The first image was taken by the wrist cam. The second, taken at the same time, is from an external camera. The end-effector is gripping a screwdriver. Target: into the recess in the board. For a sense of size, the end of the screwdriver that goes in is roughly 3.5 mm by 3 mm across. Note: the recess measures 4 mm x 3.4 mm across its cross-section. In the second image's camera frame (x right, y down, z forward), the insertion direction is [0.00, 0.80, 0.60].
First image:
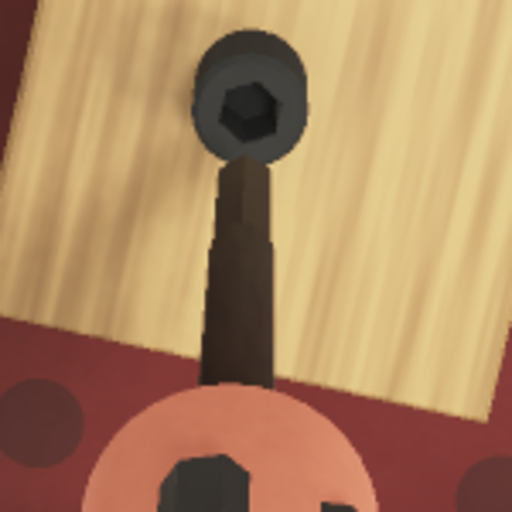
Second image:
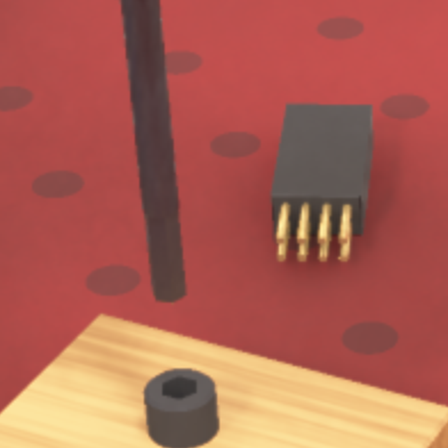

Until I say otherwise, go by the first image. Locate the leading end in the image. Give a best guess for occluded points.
(244, 182)
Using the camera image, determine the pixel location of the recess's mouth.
(249, 113)
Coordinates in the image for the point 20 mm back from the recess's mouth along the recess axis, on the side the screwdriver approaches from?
(244, 245)
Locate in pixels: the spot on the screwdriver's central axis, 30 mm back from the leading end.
(233, 443)
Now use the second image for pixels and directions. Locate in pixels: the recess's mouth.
(179, 387)
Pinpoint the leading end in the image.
(169, 294)
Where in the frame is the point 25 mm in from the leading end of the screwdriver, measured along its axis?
(146, 68)
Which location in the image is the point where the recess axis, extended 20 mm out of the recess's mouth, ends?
(162, 217)
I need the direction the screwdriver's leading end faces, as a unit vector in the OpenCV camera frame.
[0.00, 0.80, 0.60]
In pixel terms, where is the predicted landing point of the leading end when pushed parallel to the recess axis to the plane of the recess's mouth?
(178, 386)
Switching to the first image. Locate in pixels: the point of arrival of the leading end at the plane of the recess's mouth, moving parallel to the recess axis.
(247, 114)
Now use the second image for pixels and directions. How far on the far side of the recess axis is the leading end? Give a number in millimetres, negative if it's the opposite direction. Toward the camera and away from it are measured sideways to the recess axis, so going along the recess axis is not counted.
0.2
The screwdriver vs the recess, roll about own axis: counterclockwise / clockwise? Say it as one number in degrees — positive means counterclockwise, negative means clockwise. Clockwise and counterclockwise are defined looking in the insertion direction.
13
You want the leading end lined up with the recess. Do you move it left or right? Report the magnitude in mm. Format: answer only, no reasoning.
right, 0.1 mm
